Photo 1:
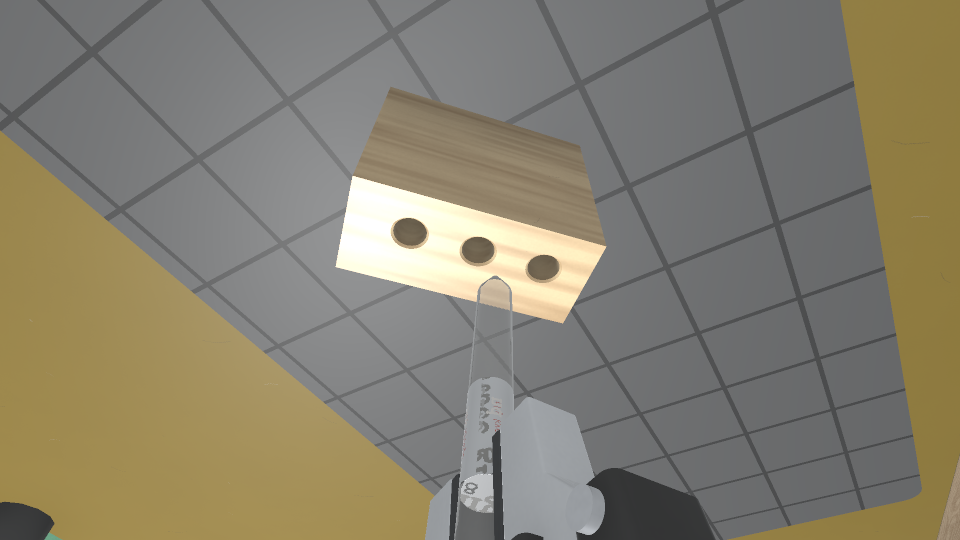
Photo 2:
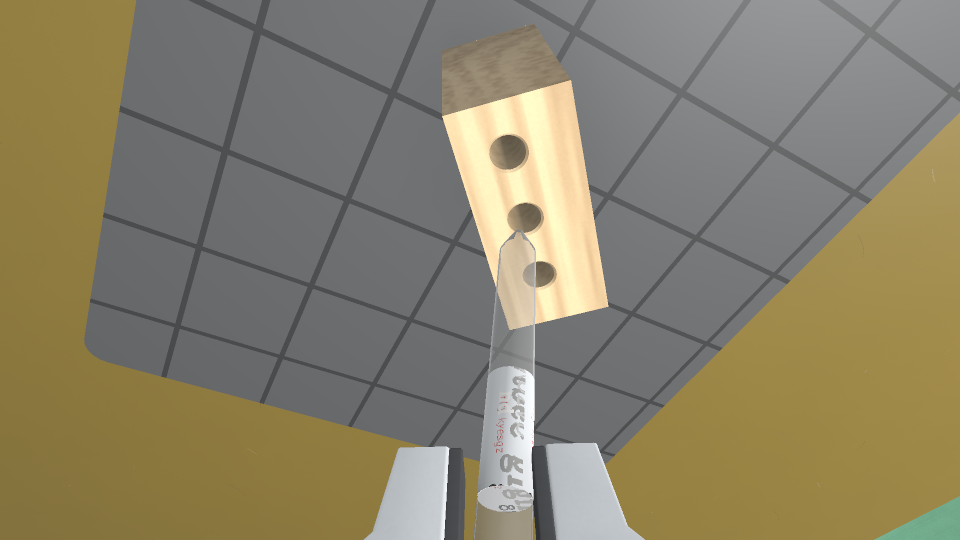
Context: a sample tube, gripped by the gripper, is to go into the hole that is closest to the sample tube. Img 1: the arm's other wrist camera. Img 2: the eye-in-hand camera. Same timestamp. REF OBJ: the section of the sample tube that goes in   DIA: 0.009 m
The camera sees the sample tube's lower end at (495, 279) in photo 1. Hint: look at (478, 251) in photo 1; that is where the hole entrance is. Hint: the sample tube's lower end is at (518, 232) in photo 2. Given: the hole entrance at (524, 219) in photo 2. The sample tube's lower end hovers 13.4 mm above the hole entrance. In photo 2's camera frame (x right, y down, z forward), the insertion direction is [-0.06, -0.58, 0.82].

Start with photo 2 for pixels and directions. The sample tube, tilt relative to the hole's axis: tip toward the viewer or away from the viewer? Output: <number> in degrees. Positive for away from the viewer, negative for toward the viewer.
-4

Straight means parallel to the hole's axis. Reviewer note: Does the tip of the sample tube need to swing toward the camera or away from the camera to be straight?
The tip needs to swing 4° away from the camera.

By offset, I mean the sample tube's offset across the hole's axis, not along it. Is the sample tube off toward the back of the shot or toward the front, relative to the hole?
Toward the front

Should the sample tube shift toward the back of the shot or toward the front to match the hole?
Toward the back

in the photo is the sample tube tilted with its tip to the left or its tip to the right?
right

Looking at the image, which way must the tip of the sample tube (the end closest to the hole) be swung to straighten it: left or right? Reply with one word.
left

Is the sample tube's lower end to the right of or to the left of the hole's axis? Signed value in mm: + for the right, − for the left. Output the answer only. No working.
-2
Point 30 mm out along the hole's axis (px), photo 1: (474, 323)
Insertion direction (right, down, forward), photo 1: [0.02, -0.62, 0.78]
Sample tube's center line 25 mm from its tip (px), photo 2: (515, 301)
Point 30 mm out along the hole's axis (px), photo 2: (540, 283)
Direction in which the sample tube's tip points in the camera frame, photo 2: [0.08, -0.66, 0.75]
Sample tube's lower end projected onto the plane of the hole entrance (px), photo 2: (513, 207)
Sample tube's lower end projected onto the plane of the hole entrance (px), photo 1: (495, 249)

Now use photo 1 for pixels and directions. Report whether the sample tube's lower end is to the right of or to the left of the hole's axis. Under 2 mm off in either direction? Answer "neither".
Right
